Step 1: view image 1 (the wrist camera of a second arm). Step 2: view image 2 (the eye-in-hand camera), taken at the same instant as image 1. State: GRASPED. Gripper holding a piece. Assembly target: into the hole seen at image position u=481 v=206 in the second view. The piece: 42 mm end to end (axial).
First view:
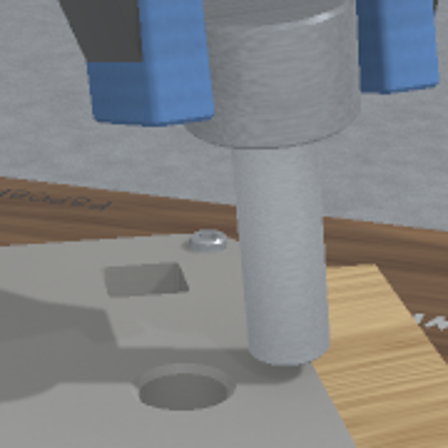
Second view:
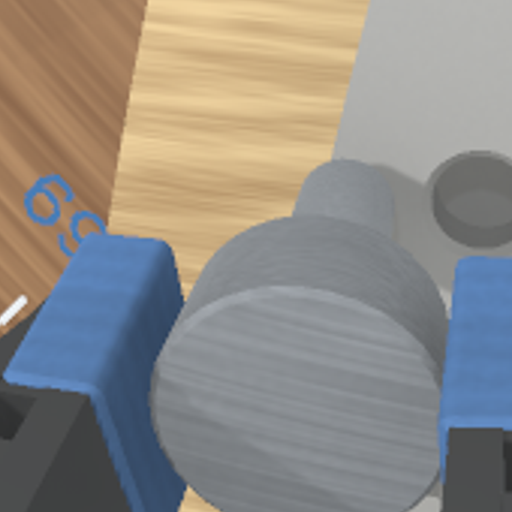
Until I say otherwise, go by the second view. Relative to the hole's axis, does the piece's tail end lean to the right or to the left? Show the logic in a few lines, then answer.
Leading end at (346, 202)
30 mm back along its center line: (317, 339)
If it were straight, that would be at (276, 346)
The difference has a component of 37.2 px to the right
At about 13.68 px/mm, that's 37.2 / 13.68 = 2.7 mm
Its tail end leans asin(2.7 / 30) = 5° that way, so its leading end points to the left
So: Right

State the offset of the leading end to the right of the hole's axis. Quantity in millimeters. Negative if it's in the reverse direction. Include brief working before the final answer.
Leading end at (346, 202), hole at (481, 206)
Gap along the axis ≈ 2.5 mm
Pushed straight in, it lands at (351, 193)
Its miss has a component of 128.3 px to the left
Scale that way ≈ 9.88 px/mm
Offset = 128.3 / 9.88 = 13.0 mm
So: -13.0

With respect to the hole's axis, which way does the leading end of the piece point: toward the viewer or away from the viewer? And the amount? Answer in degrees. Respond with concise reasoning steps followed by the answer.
If it were straight, the piece would be seen about 24° from end-on
It's seen about 21° from end-on
Its tail end leans 24 - 21 = 3° toward the viewer, so its leading end points away from the viewer
So: Away, 3°

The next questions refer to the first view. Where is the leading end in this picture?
(289, 348)

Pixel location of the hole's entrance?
(183, 386)

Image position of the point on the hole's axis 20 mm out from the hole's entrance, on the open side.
(180, 223)

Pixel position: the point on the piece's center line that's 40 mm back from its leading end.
(264, 19)

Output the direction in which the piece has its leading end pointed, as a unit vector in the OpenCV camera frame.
[0.08, 0.88, 0.47]

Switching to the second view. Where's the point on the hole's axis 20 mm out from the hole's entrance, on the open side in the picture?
(468, 293)

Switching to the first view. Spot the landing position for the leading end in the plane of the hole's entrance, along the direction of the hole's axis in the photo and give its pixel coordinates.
(289, 367)
